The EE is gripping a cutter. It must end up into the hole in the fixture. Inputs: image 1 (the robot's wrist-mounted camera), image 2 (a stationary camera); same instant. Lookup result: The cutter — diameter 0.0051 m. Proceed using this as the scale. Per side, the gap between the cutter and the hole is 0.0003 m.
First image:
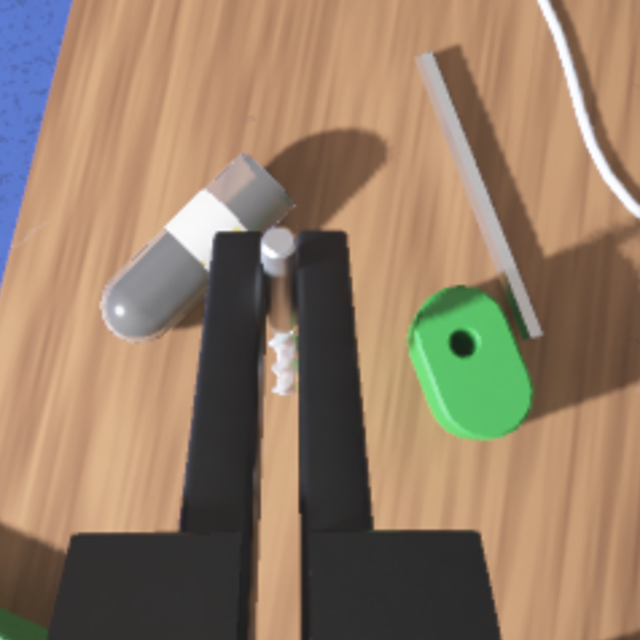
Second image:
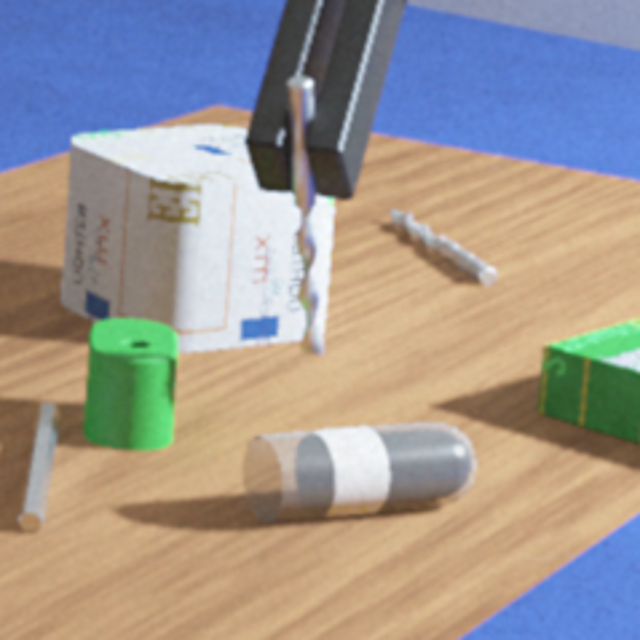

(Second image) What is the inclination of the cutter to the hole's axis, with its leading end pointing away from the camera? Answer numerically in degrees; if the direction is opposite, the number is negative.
14.7
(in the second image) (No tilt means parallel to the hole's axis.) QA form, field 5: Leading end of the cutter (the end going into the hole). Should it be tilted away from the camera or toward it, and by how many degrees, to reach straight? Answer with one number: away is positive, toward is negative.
-14.7°
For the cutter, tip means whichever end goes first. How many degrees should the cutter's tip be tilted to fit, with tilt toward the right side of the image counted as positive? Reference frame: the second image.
-6.4°
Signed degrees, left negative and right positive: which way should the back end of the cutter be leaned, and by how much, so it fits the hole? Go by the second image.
+6.4°
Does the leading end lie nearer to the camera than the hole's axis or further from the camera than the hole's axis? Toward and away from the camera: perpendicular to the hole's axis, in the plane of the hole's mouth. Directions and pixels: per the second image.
Nearer
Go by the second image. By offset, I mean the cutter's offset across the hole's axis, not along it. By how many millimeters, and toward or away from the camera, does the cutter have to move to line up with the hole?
1.4 mm away from the camera.
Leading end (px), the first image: [285, 390]
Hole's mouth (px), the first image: [464, 342]
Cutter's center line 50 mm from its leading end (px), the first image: [280, 287]
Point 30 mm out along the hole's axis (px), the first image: [487, 326]
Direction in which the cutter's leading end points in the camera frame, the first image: [0.01, 0.48, 0.87]
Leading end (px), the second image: [311, 352]
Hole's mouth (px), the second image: [136, 343]
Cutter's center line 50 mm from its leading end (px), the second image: [302, 148]
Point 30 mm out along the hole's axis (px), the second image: [144, 211]
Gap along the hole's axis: 1.8 mm
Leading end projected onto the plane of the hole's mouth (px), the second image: [311, 360]
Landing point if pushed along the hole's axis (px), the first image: [285, 390]
